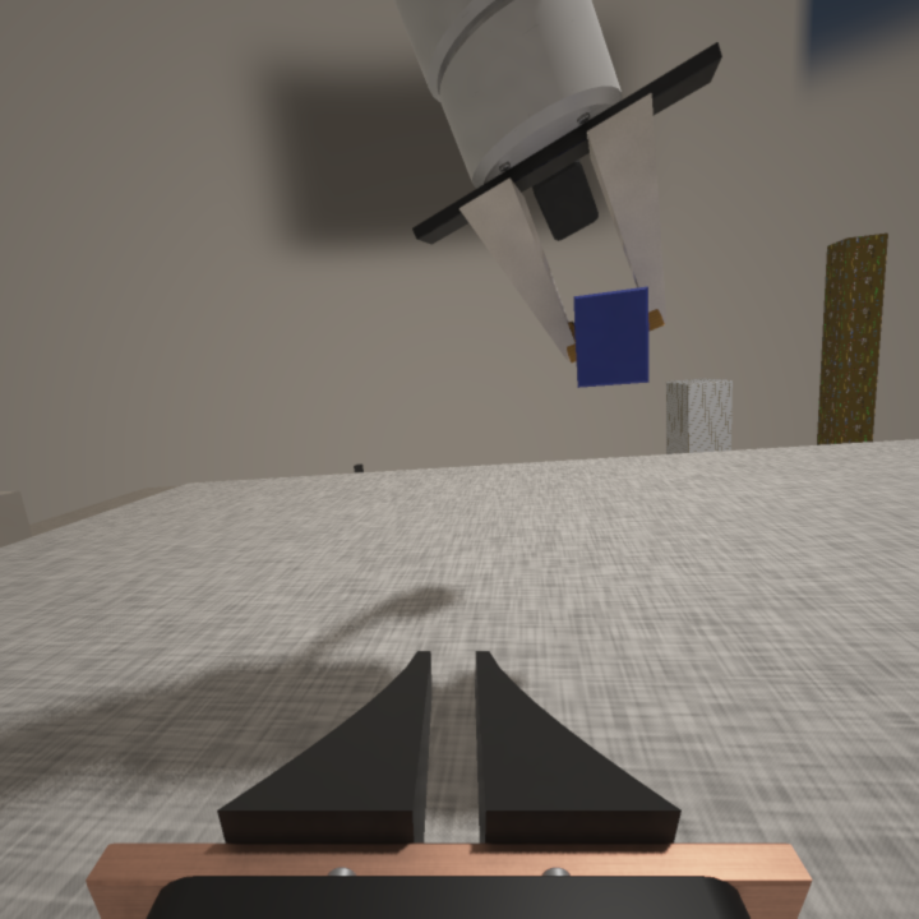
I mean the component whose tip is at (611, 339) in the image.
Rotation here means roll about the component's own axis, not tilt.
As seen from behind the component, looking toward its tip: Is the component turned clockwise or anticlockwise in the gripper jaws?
anticlockwise
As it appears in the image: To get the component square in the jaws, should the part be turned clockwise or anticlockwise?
anticlockwise
